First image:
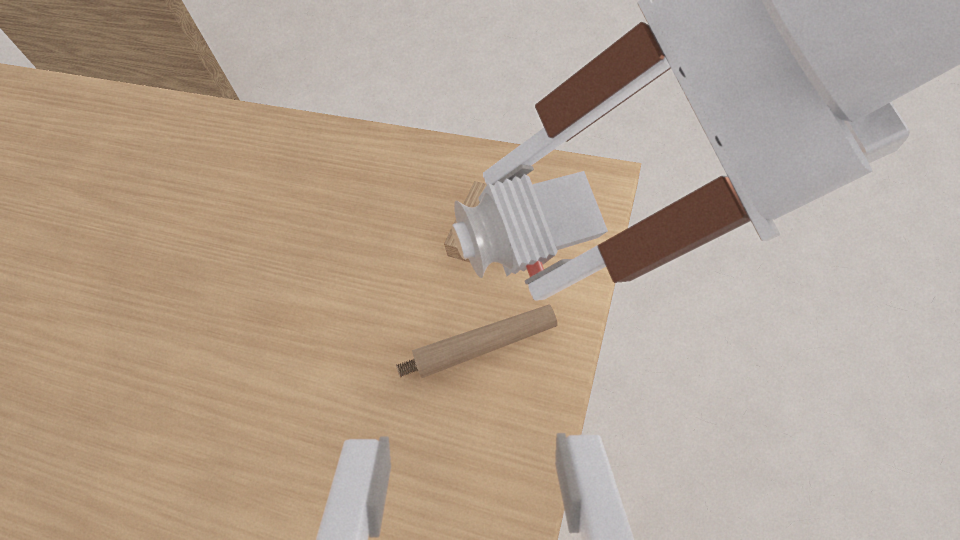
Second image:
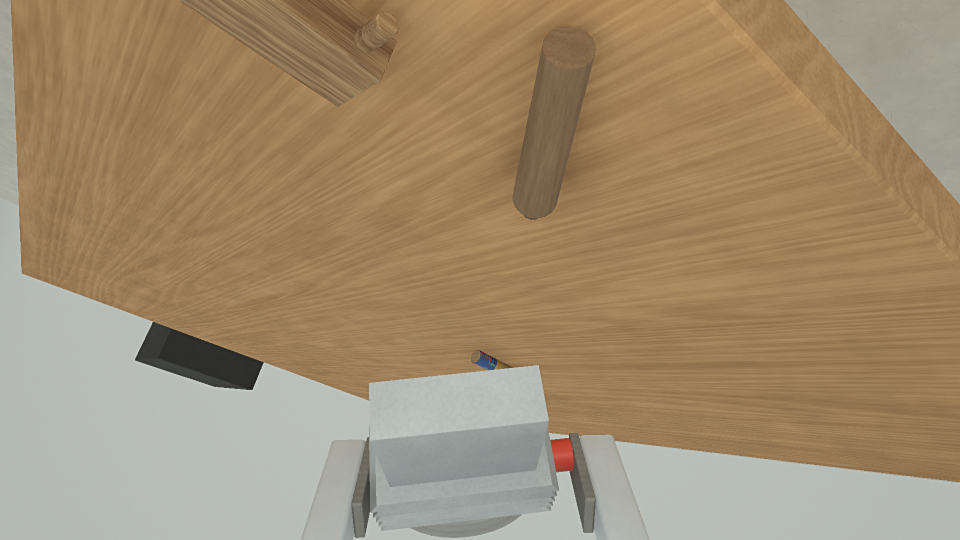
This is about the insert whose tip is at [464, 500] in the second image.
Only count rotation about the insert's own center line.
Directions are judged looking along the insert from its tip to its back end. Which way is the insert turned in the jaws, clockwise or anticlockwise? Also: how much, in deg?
5 degrees clockwise
